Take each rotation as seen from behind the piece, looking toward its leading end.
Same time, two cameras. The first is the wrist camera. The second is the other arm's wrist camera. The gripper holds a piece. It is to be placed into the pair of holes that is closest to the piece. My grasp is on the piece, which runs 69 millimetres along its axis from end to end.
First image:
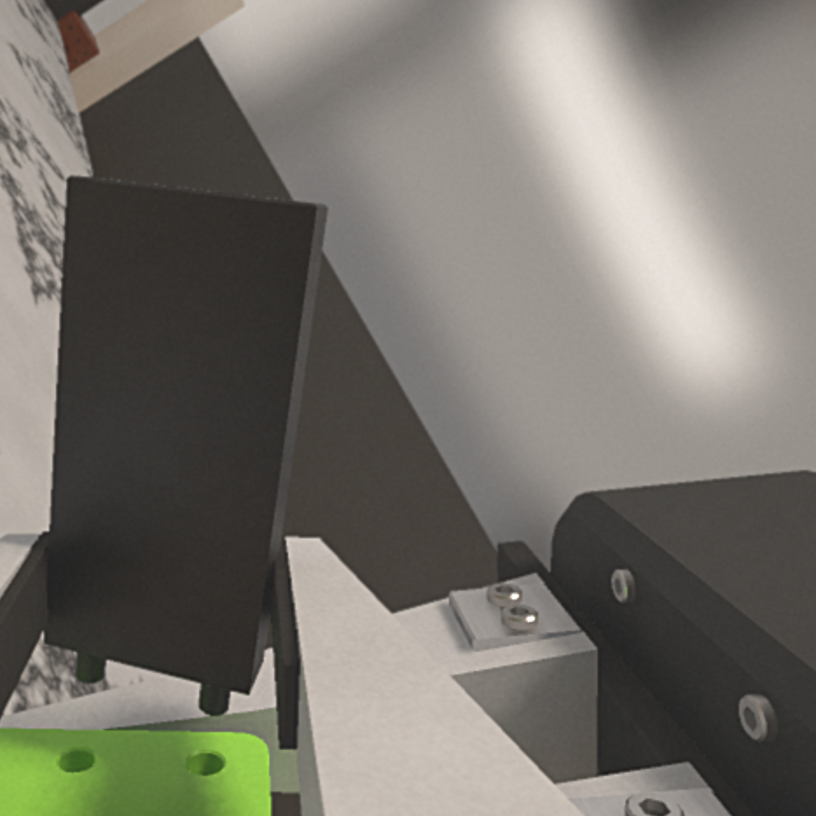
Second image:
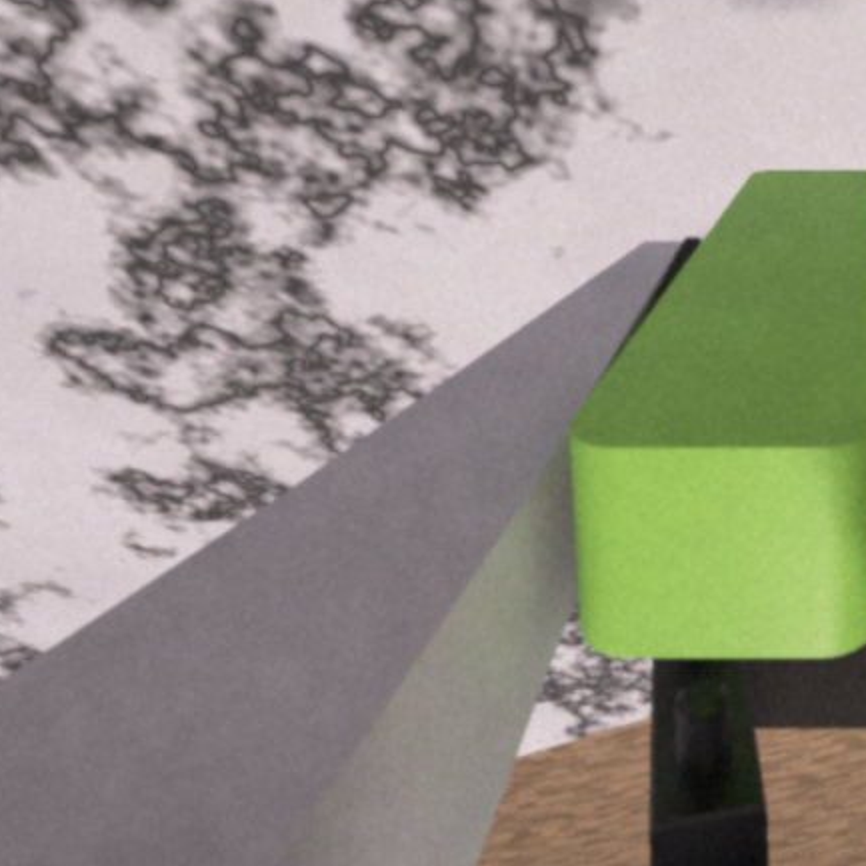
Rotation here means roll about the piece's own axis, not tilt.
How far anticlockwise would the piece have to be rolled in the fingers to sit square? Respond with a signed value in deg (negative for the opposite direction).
13.4
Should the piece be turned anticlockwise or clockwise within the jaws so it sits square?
anticlockwise
